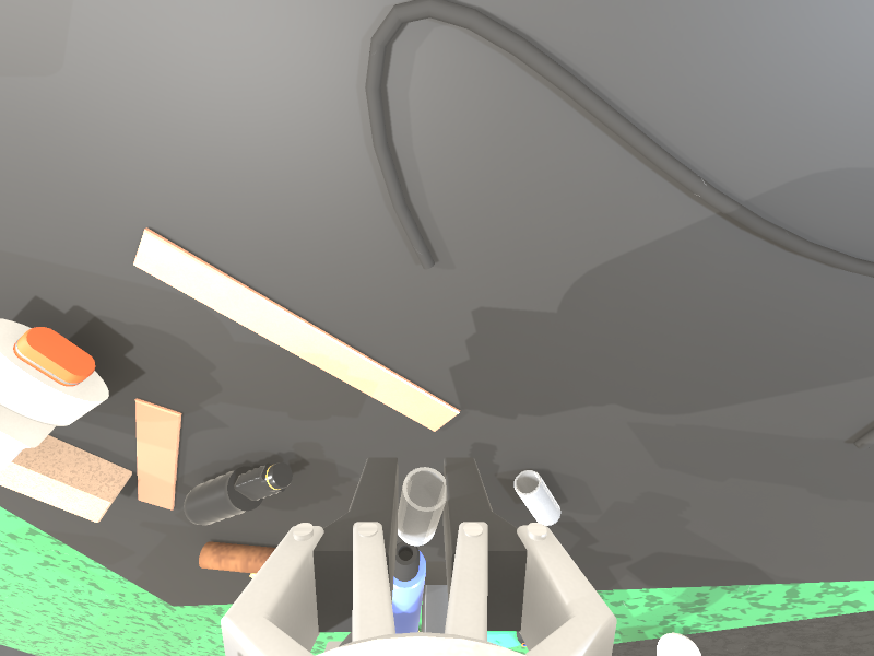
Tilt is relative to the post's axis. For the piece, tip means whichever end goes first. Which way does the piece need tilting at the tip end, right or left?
Right

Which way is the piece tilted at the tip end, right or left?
Left

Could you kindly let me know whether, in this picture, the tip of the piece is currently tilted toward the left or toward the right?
The tip is tilted toward the left.

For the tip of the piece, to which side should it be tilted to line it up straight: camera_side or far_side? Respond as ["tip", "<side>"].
["tip", "camera_side"]

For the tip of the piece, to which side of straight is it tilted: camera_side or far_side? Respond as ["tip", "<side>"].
["tip", "far_side"]

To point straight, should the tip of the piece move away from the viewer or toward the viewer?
toward

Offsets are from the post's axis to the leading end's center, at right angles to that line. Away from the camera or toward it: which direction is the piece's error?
Away from the camera.

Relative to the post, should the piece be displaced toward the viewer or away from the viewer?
Toward the viewer

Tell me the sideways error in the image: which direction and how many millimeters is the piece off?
Right, 2.9 mm
